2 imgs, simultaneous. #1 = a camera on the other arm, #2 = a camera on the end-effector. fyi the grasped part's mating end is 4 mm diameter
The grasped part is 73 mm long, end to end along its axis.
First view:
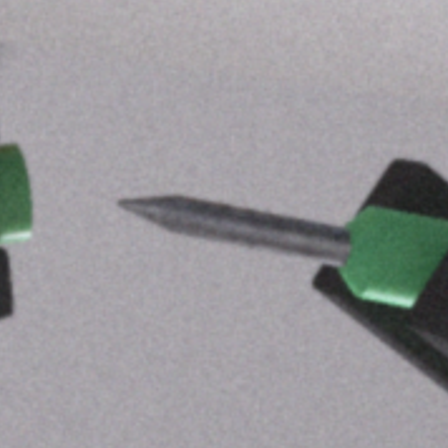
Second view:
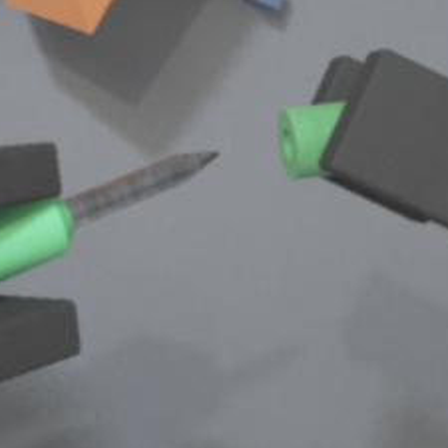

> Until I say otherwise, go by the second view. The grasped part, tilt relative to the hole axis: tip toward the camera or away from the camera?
Away
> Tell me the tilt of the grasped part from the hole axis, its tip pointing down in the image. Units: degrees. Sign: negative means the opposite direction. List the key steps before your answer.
Tip at (218, 152)
30 mm back along its center line: (23, 233)
If it were straight, that would be at (2, 179)
The difference has a component of 54.4 px down in the image
At about 7.54 px/mm, that's 54.4 / 7.54 = 7.2 mm
Its tail end leans asin(7.2 / 30) = 14° that way, so its tip points up in the image
Answer: -14
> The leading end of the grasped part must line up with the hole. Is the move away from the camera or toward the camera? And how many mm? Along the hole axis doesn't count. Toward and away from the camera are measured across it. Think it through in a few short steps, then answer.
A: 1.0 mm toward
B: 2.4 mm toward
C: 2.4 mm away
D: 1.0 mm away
The second view: tip at (218, 152), hole at (287, 144)
The first view: tip at (117, 202), hole at (19, 191)
Let g be the gap along the axis, d the offset away from the second view's camera, and s the offset downward in the second view
s ≈ 0.0 mm
In the second view it looks 9.4 mm out along the axis: 0.97 g + 0.24 d = 9.4
In the first view it looks 2.4 mm across the axis (down is positive): -0.98 d + 0.19 s = 2.4
Solving: g = 10.3 mm, d = -2.4 mm
Answer: C
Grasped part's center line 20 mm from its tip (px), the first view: (307, 240)
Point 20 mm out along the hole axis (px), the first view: (203, 168)
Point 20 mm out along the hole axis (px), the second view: (146, 161)
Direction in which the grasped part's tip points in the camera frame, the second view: [0.90, -0.32, 0.30]
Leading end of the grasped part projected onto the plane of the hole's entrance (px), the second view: (291, 143)
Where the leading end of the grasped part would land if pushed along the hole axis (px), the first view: (21, 214)
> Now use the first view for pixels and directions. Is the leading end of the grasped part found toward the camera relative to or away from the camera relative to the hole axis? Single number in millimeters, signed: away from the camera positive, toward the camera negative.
0.5
